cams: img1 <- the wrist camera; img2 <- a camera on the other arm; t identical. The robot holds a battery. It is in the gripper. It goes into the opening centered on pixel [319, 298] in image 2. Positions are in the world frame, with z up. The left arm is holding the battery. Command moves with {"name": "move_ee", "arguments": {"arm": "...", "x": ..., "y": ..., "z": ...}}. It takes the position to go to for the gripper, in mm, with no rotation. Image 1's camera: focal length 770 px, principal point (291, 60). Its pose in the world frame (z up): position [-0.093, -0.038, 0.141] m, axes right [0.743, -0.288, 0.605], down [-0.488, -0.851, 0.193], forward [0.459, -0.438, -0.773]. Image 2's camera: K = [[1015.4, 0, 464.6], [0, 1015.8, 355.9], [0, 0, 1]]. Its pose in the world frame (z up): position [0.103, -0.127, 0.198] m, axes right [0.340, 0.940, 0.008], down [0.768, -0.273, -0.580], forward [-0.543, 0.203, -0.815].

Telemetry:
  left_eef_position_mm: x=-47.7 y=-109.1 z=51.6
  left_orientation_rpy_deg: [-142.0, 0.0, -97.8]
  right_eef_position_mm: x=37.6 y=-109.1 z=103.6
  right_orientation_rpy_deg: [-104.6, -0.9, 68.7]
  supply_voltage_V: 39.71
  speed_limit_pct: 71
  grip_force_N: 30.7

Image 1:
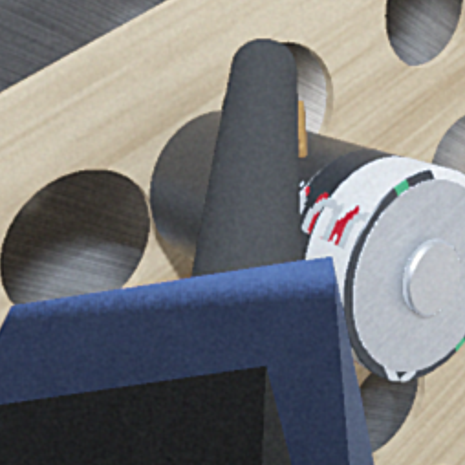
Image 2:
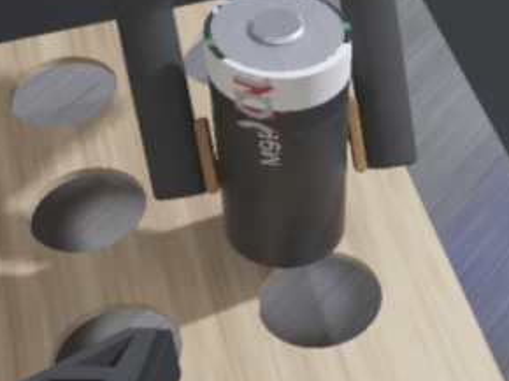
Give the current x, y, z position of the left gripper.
x=-47.7 y=-109.1 z=51.6
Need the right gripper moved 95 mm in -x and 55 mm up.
{"name": "move_ee", "arguments": {"arm": "right", "x": -57.4, "y": -109.1, "z": 158.6}}
